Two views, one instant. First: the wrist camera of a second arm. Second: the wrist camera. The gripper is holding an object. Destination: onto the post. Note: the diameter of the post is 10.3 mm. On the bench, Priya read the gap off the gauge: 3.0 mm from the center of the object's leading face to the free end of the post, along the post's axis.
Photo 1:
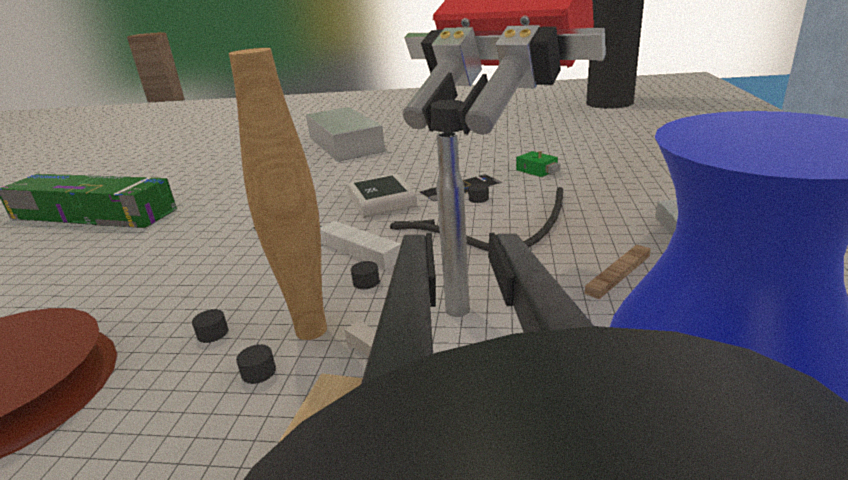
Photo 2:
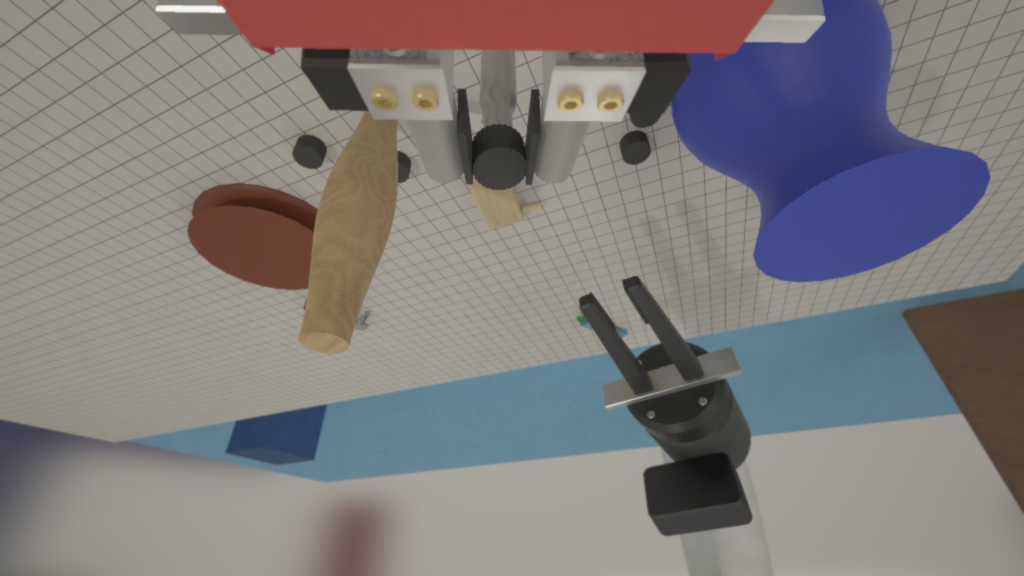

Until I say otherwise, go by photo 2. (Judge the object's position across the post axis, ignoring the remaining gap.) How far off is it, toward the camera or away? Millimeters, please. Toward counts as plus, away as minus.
+2.5 mm
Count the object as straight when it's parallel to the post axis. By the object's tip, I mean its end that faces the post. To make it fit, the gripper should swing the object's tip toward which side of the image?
Right
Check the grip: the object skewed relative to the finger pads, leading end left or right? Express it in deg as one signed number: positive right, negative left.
-4
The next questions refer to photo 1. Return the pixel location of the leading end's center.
(448, 127)
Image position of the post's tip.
(446, 134)
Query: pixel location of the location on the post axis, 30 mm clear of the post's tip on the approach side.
(443, 70)
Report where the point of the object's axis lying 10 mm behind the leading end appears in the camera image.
(448, 106)
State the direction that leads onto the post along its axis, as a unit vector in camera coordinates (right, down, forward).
[0.08, 0.89, 0.45]
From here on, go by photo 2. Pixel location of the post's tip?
(498, 147)
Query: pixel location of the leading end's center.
(497, 146)
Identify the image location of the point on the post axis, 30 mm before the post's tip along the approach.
(498, 212)
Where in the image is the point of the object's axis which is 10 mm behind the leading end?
(499, 167)
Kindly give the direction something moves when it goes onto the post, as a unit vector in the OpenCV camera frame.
[-0.02, -0.83, 0.56]
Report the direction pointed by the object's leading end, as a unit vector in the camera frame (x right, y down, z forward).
[-0.08, -0.84, 0.54]
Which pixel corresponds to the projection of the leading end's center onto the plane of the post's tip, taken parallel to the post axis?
(497, 140)
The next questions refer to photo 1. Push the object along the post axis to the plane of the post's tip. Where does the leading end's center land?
(449, 133)
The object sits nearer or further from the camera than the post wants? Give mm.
Further, 2.2 mm.
